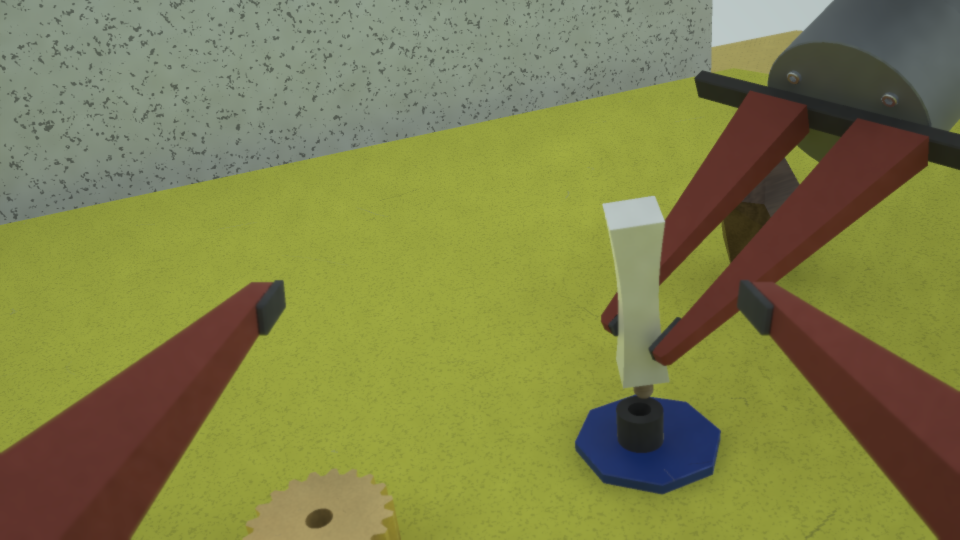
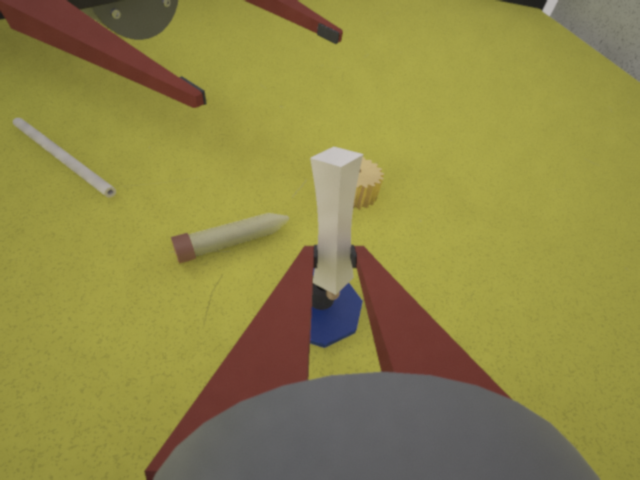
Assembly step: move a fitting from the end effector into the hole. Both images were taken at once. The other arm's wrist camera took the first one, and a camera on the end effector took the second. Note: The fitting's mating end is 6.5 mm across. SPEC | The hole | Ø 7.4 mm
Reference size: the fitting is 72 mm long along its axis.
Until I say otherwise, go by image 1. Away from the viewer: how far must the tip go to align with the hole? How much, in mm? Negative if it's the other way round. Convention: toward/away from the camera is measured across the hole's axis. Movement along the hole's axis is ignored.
-8.2
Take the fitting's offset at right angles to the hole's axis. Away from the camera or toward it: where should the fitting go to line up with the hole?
Toward it
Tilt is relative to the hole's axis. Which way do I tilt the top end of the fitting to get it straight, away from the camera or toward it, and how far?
Away from the camera, 12.4 degrees
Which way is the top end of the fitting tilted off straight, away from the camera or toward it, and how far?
Toward the camera, 12.4 degrees
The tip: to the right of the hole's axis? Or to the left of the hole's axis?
Right
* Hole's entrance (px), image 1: [639, 409]
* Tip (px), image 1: [643, 392]
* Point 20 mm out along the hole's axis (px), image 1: [638, 356]
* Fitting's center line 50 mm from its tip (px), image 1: [636, 275]
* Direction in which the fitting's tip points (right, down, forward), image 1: [0.17, 0.79, 0.59]
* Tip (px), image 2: [332, 296]
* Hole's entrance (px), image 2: [323, 284]
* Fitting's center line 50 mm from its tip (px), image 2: [335, 208]
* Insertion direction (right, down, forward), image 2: [-0.13, 0.70, 0.71]
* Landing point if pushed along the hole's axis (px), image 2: [332, 296]
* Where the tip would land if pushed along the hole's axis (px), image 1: [643, 394]
